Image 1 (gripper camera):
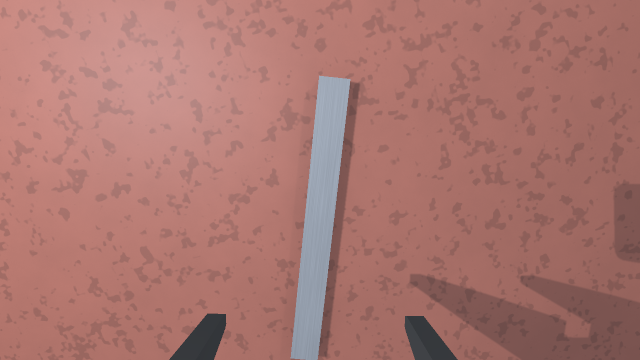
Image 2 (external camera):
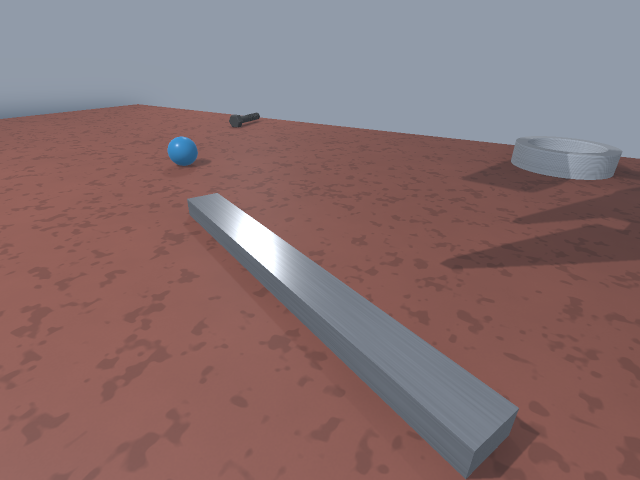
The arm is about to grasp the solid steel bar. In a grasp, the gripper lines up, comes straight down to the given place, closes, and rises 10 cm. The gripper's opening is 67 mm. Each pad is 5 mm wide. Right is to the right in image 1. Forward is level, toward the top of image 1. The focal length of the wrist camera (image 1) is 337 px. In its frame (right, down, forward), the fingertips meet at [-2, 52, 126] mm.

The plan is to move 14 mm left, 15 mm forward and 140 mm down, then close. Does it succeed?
No.

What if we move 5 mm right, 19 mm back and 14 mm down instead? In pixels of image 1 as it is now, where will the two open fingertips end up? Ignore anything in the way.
[247, 341] and [405, 342]

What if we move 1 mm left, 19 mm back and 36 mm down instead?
[245, 312] and [382, 314]

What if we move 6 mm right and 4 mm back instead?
[243, 327] and [420, 329]

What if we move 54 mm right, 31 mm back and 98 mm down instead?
[347, 276] and [446, 277]

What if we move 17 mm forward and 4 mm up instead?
[220, 282] and [410, 285]

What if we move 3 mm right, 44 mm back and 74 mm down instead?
[267, 313] and [376, 314]

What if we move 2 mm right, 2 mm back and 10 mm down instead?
[238, 307] and [403, 309]

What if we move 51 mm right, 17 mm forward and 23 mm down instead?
[356, 253] and [510, 255]
